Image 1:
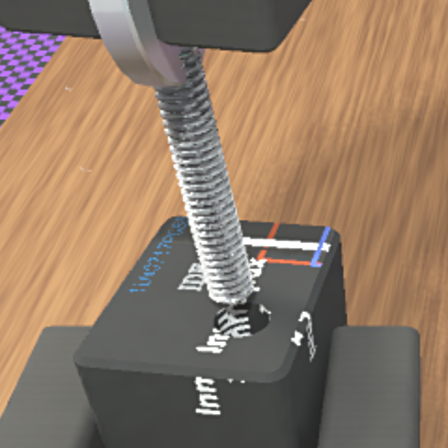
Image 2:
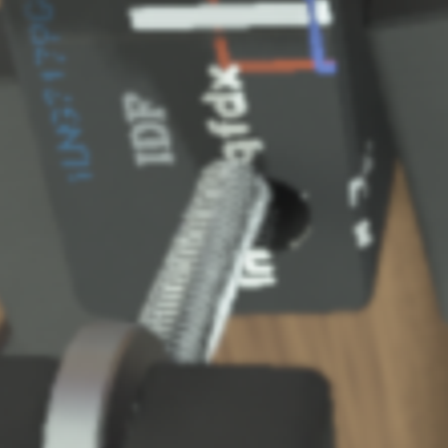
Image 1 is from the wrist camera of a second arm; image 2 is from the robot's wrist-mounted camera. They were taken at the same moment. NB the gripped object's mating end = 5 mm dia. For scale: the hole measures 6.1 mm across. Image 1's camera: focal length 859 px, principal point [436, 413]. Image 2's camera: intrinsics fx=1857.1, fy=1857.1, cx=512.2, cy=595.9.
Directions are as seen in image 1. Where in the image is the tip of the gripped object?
[232, 291]
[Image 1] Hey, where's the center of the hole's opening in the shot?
[242, 319]
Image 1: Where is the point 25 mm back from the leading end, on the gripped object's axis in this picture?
[173, 59]
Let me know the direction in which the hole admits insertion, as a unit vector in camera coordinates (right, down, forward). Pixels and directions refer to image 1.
[-0.01, 0.73, 0.68]
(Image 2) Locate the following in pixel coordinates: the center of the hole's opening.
[269, 215]
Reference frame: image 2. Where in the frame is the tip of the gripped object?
[234, 189]
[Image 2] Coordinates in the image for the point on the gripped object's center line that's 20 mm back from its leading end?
[168, 354]
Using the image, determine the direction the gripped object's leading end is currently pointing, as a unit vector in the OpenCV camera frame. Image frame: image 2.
[0.10, -0.68, 0.73]
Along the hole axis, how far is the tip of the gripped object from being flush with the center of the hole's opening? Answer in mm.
1 mm
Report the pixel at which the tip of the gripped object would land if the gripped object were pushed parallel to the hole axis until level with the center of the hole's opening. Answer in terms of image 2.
[237, 179]
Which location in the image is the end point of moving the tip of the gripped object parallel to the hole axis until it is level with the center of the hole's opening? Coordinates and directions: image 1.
[233, 301]
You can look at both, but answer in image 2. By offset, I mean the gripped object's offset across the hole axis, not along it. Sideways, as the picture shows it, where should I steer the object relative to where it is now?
Further right
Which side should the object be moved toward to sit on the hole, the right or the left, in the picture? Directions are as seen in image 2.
right
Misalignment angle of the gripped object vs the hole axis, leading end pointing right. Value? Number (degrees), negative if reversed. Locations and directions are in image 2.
+3
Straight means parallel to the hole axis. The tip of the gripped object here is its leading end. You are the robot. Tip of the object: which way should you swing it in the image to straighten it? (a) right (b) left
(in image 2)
b
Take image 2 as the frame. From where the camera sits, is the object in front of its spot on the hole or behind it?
in front
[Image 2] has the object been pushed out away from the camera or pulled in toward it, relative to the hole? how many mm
pulled in toward the camera, 2 mm
